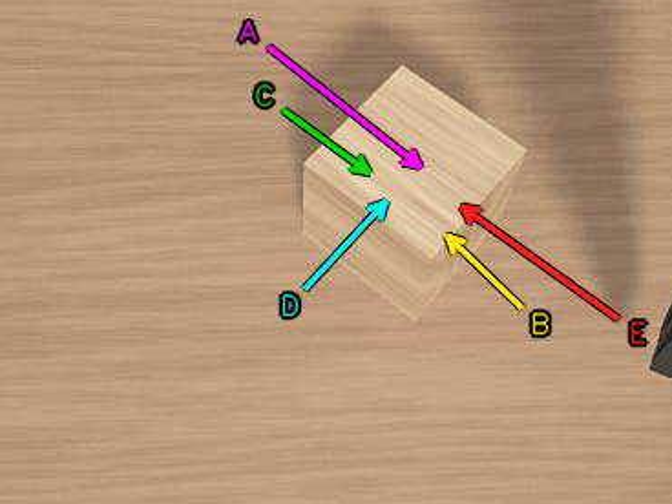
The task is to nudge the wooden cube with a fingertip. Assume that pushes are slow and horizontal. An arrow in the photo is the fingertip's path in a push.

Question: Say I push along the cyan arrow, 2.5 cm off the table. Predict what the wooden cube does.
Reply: It slides along with almost no turn.
